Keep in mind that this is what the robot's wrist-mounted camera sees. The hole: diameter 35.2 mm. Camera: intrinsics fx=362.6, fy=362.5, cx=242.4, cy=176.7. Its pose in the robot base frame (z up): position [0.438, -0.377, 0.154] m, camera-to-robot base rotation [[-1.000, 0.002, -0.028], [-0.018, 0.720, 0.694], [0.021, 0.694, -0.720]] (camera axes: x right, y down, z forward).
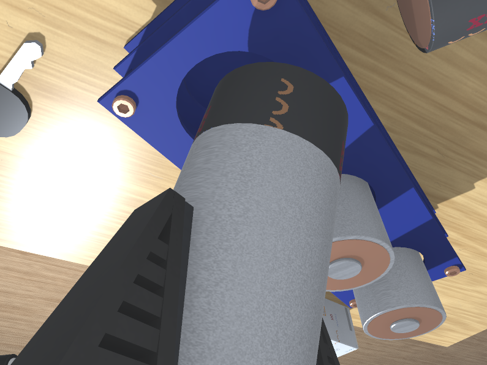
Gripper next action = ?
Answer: Tilt the held object's rear end 17 degrees to the right and 12 degrees toward the viewer, pivoting on its tip. Move the held object 10.7 mm to the left and 7.4 mm away from the viewer. Then guide it straight in.

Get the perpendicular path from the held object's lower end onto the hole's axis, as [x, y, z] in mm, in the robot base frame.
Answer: [9.8, 8.6, 0.0]

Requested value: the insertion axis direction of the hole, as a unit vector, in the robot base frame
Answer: [0.00, 0.00, -1.00]

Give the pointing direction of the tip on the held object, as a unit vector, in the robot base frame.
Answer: [-0.27, -0.24, -0.93]

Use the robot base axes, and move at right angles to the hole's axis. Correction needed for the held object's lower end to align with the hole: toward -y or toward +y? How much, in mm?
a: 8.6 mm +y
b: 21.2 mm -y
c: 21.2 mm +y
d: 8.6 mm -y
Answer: a

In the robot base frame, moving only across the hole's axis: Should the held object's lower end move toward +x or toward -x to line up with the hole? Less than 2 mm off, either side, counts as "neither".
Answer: +x
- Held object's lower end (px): (278, 116)
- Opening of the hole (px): (237, 109)
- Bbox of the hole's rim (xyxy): [176, 51, 297, 155]
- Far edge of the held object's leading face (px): (282, 157)
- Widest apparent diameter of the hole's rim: 121 px
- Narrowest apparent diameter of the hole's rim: 104 px
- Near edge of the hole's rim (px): (229, 51)
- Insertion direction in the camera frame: [-0.02, -0.69, 0.72]
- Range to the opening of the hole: 10.7 cm
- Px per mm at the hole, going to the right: 3.4
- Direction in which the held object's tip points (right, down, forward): [0.25, -0.82, 0.52]
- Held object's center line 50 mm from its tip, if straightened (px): (310, 315)
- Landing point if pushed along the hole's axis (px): (272, 82)
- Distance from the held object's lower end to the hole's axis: 13.0 mm
